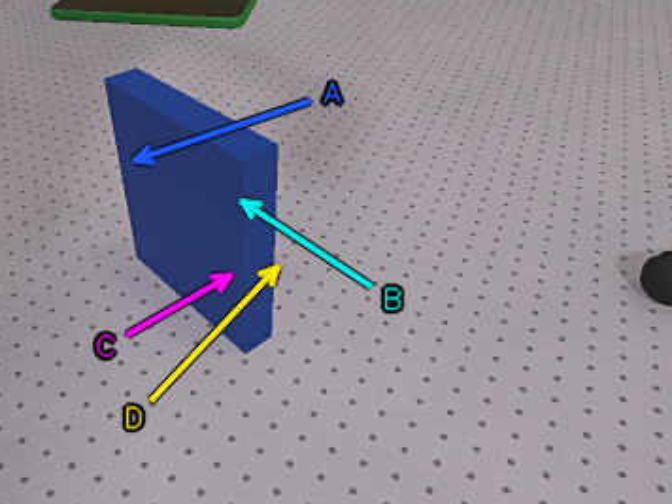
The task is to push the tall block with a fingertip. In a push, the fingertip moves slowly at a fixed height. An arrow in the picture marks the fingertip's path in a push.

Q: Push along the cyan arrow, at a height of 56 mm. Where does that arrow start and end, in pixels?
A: From (369, 285) to (243, 202)

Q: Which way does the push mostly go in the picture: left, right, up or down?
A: left

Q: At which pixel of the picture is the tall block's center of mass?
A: (191, 213)

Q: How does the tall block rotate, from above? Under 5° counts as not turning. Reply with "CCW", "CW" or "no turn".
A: no turn
